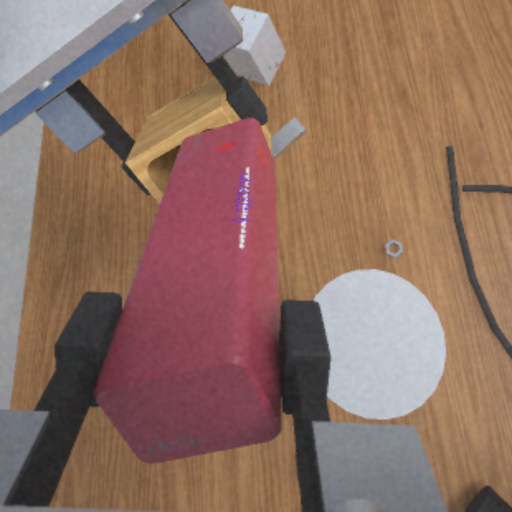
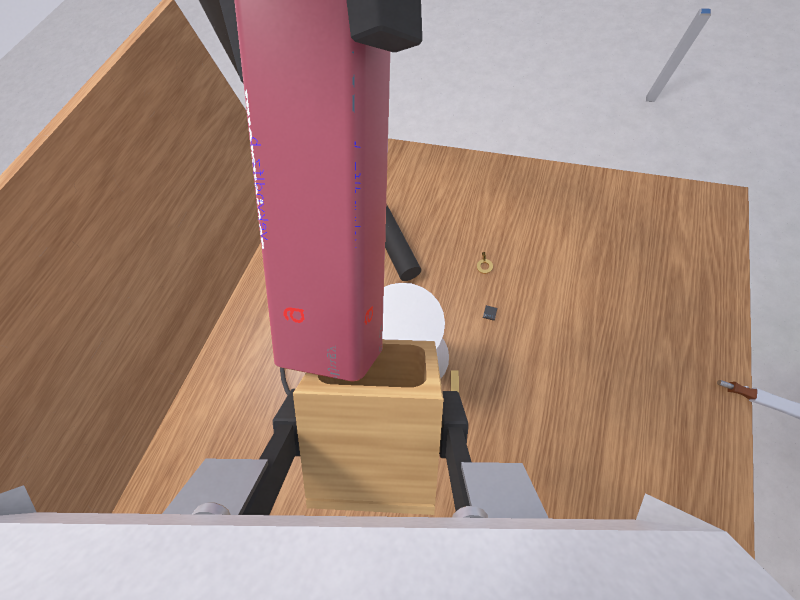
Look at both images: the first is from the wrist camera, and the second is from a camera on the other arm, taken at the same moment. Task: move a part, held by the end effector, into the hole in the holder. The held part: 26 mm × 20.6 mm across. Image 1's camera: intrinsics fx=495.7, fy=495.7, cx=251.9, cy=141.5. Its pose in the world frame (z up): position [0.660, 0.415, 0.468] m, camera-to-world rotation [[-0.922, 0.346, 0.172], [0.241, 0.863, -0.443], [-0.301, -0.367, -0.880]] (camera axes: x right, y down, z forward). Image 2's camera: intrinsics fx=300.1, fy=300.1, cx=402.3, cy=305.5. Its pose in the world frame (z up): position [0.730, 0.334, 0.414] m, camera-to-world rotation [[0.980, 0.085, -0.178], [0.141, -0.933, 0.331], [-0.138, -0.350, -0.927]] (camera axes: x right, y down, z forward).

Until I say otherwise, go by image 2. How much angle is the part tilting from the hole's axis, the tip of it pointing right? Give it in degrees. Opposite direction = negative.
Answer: -1
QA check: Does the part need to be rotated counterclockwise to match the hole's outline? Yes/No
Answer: Yes
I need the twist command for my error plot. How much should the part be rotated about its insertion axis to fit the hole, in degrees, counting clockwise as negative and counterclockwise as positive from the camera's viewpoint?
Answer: 12°
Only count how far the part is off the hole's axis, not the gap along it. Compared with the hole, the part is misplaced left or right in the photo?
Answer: Left
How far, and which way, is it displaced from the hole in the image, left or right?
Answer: 12.8 mm left
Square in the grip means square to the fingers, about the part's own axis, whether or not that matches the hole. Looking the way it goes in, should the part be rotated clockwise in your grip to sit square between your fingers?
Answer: Yes
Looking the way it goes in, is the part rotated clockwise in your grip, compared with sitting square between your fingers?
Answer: No
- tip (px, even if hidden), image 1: (228, 154)
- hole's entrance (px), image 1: (200, 173)
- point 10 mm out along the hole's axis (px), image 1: (196, 189)
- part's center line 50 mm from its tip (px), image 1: (213, 256)
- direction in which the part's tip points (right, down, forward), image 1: [0.03, -0.44, 0.90]
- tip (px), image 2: (331, 357)
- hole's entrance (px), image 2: (375, 362)
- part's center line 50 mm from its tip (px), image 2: (324, 169)
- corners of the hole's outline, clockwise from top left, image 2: (335, 341), (424, 345), (427, 388), (312, 383)
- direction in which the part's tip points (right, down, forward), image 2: [-0.05, 0.94, 0.34]
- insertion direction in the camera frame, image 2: [-0.02, 0.94, 0.33]
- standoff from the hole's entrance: 2.1 mm
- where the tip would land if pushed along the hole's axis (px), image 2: (331, 363)
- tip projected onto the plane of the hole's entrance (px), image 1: (229, 151)
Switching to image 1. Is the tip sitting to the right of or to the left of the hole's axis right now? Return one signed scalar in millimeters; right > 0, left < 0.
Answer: 8.3
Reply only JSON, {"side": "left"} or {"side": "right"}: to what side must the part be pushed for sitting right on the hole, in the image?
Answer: {"side": "left"}
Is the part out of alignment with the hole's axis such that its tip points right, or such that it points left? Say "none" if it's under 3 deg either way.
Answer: none
